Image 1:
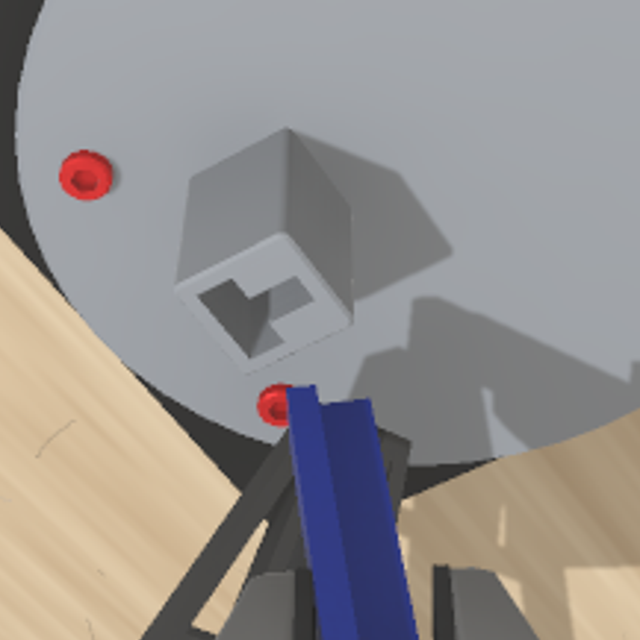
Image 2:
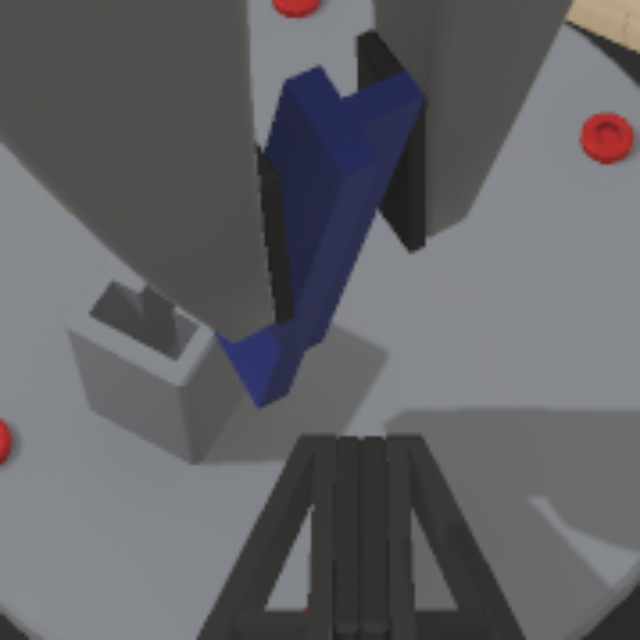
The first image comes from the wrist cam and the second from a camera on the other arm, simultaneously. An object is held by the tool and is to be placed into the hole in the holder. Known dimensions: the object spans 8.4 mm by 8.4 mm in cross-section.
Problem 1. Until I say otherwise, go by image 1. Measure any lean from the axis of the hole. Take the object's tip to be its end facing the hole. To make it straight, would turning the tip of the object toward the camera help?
No
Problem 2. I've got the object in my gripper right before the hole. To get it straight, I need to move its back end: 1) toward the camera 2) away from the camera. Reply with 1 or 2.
1
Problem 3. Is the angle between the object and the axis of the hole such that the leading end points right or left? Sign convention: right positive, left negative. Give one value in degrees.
-8
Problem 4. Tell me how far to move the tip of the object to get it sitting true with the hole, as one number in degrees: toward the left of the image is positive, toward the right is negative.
-8°
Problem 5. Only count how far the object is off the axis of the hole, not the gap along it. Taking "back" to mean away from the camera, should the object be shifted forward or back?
forward
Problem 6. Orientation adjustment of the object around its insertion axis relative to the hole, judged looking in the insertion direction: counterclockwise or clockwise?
counterclockwise
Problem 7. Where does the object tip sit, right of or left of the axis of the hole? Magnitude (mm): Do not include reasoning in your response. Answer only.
Right, 6.7 mm
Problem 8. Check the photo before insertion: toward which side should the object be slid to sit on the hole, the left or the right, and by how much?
The left, 6.7 mm
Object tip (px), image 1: (329, 410)
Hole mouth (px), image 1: (264, 308)
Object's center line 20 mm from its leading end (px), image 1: (358, 578)
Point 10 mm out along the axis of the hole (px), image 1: (260, 375)
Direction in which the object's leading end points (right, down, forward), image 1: [-0.14, -0.64, 0.76]
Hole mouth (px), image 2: (159, 296)
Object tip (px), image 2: (276, 350)
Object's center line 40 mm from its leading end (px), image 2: (352, 142)
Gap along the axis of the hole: 2.6 mm
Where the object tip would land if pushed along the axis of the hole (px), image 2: (277, 362)
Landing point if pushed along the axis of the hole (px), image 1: (329, 393)
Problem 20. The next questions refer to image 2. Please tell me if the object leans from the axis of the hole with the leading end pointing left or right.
Left
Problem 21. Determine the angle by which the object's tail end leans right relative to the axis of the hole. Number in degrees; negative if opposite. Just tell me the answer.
9
